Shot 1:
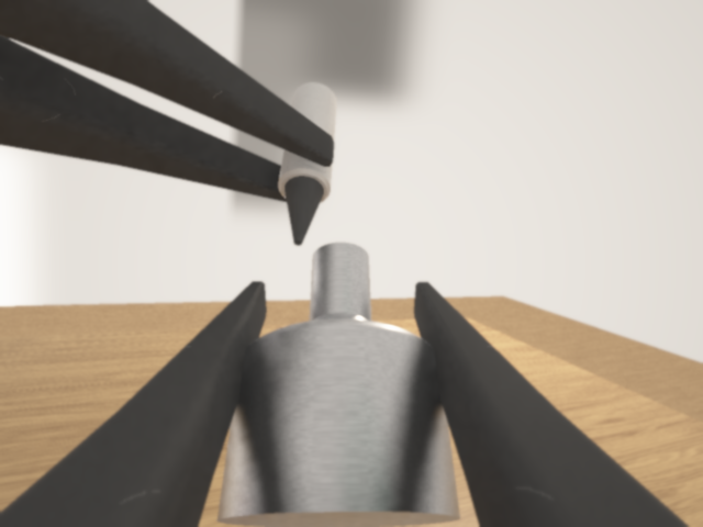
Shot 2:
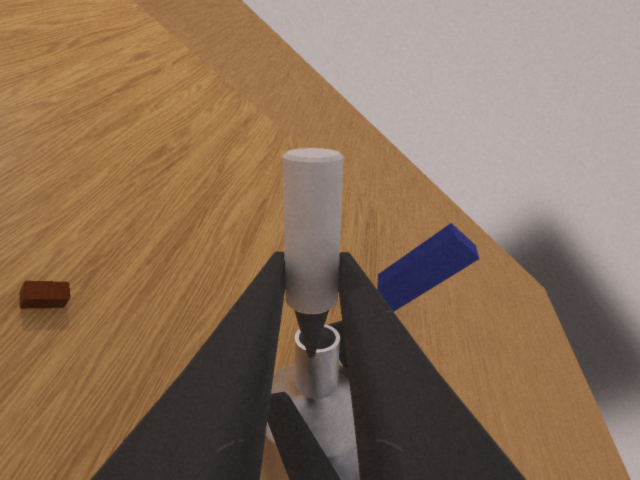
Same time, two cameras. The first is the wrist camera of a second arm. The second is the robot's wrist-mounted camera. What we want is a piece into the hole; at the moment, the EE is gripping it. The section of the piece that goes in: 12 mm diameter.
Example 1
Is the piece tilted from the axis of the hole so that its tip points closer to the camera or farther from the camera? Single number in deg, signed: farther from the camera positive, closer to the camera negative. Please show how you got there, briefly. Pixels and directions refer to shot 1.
Tip at [297, 243]
50 mm back along its center line: [311, 126]
If it were straight, that would be at [306, 124]
The difference has a component of 1.7 px farther from the camera
At about 2.42 px/mm, that's 1.7 / 2.42 = 0.7 mm
Its tail end leans asin(0.7 / 50) = 1° that way, so its tip points closer to the camera
Answer: -1
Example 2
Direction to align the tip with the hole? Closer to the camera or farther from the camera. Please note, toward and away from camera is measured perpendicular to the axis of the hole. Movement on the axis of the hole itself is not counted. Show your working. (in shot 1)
Shot 1: tip at [297, 243], hole at [340, 259]
Shot 2: tip at [311, 355], hole at [317, 337]
Let g be the gap along the axis, d the offset away from shot 1's camera, and s the offset to the right in shot 1
s ≈ -11.9 mm
In shot 1 it looks 4.3 mm out along the axis: 0.82 g - 0.57 d - 0.03 s = 4.3
In shot 2 it looks -1.9 mm across the axis (right is positive): -0.91 d + 0.41 s = -1.9
Solving: g = 2.5 mm, d = -3.3 mm
Answer: farther
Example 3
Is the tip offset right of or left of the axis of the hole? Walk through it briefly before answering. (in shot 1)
Tip at [297, 243], hole at [340, 259]
Gap along the axis ≈ 2.4 mm
Pushed straight in, it lands at [297, 250]
Its miss has a component of 43.6 px left
Scale that way ≈ 3.65 px/mm
Offset = 43.6 / 3.65 = 11.9 mm
Answer: left
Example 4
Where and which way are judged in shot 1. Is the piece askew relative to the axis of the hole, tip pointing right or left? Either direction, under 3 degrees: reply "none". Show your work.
Tip at [297, 243]
50 mm back along its center line: [311, 126]
If it were straight, that would be at [306, 124]
The difference has a component of 5.3 px right
At about 2.97 px/mm, that's 5.3 / 2.97 = 1.8 mm
Its tail end leans asin(1.8 / 50) = 2° that way, so its tip points left
Answer: none
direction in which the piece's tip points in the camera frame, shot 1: [-0.02, 0.82, -0.57]
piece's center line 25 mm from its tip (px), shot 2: [311, 286]
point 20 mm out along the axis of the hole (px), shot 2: [318, 288]
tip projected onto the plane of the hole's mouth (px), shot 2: [311, 361]
